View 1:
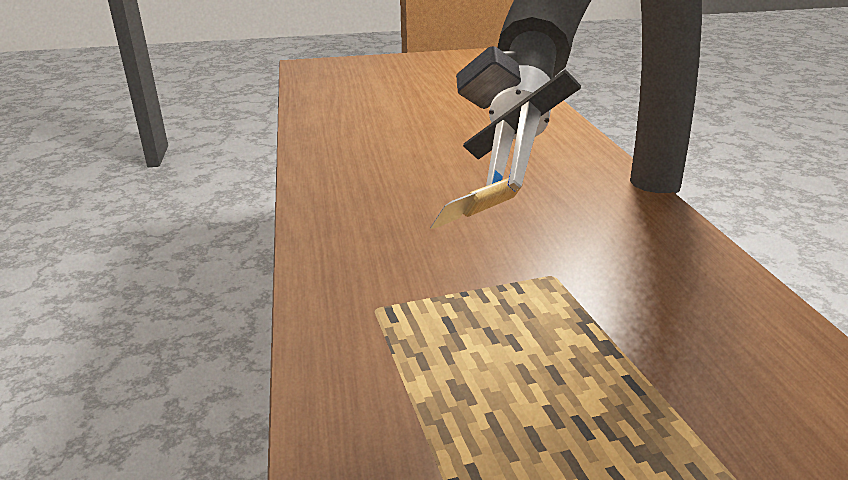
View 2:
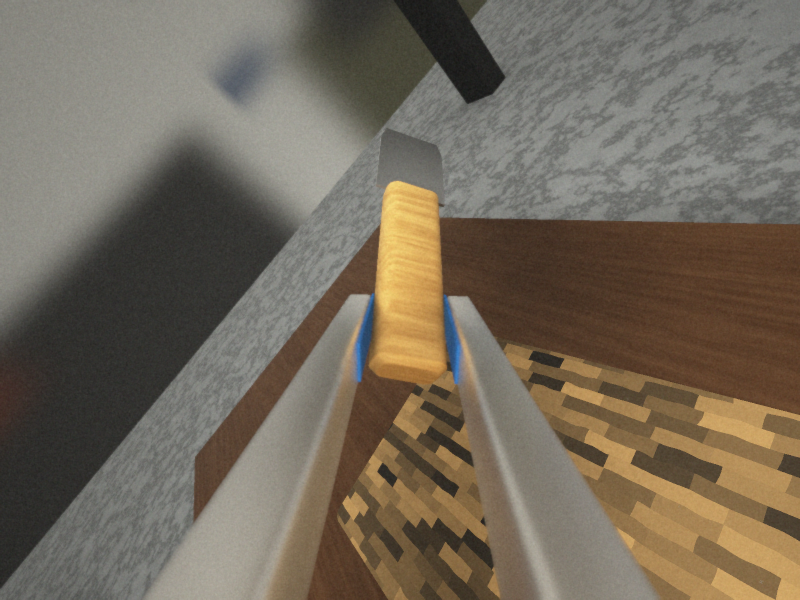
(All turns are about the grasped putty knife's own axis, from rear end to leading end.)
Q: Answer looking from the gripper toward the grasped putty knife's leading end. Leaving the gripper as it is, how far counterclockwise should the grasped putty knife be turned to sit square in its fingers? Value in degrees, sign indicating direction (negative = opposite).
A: 20

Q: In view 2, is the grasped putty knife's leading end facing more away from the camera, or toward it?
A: away

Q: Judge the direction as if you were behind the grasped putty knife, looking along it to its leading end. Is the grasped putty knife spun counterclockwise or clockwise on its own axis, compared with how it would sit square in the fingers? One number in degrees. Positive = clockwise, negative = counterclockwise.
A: 20

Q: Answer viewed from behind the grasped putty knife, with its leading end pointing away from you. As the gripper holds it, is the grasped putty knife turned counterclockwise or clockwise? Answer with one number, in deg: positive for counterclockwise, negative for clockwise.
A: -20
